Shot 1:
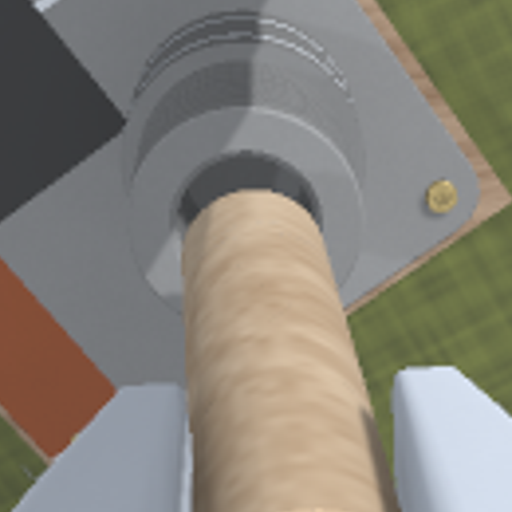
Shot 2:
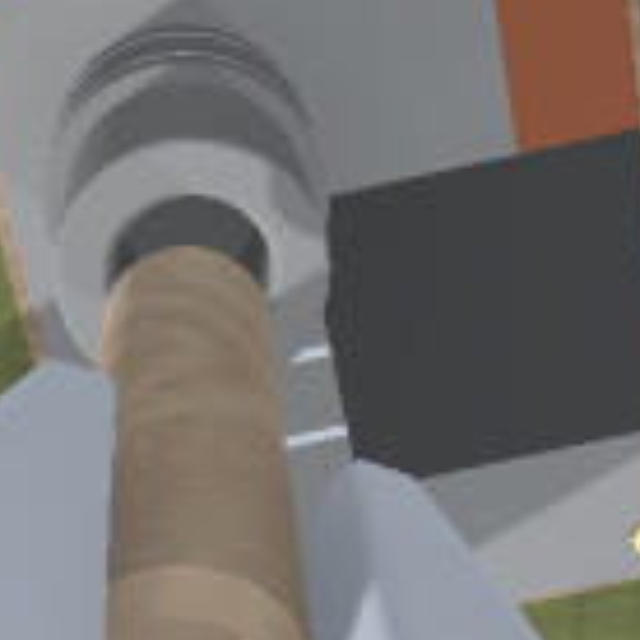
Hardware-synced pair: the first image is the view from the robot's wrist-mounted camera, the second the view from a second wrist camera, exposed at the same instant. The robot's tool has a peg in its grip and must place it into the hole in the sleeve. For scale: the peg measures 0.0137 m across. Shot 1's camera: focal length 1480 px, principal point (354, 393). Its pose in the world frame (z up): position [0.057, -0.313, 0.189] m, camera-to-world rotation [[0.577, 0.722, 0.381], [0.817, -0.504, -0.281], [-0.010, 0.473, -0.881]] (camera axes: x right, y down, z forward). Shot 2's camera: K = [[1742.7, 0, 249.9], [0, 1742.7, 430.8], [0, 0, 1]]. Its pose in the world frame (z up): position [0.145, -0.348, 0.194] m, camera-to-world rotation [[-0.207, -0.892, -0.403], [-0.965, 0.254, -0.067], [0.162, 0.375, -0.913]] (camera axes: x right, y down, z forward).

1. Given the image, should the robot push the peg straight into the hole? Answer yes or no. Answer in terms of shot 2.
No. Tilt the peg's rear end 2 deg away from the camera, pivoting on its tip. Move the peg 0.8 mm right. Then guide it straight in.
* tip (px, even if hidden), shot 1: (252, 252)
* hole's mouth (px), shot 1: (246, 225)
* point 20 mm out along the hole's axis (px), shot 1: (248, 294)
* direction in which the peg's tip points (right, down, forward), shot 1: [-0.12, -0.44, 0.89]
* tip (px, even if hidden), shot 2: (187, 319)
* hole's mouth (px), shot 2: (193, 275)
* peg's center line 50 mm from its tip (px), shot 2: (182, 591)
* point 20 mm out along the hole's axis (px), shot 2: (200, 356)
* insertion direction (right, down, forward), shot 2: [-0.06, -0.40, 0.91]
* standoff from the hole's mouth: 10.4 mm
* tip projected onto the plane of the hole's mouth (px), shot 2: (184, 279)
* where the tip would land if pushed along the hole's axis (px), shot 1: (251, 218)
